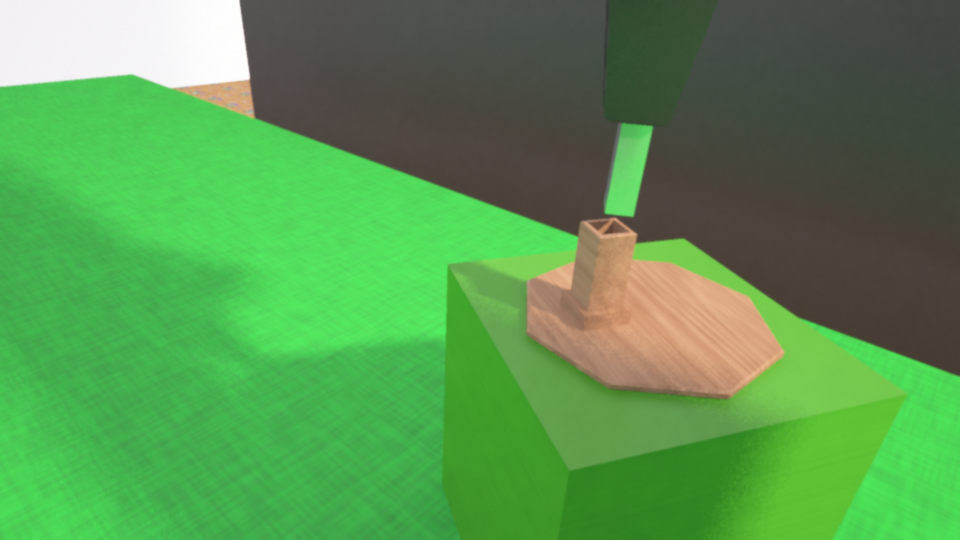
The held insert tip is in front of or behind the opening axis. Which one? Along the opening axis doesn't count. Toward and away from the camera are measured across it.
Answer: behind

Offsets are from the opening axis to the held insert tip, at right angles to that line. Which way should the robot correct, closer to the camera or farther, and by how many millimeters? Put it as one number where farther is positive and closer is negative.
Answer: -3.0 mm

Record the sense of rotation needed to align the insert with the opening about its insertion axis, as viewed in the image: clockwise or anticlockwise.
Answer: anticlockwise

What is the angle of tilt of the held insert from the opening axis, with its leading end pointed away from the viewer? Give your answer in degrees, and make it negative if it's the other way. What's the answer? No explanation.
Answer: +2.5

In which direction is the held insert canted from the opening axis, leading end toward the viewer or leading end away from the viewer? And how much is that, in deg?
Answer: away, 2.5 degrees

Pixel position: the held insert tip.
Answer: [618, 209]

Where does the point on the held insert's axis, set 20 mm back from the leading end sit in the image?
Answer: [631, 142]

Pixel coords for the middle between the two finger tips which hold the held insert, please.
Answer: [633, 117]

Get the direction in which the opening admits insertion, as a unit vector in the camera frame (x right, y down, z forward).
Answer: [-0.05, 0.87, 0.48]

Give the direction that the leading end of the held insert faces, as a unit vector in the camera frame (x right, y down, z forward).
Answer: [-0.06, 0.85, 0.53]

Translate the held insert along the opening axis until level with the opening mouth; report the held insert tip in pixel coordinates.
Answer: [615, 224]
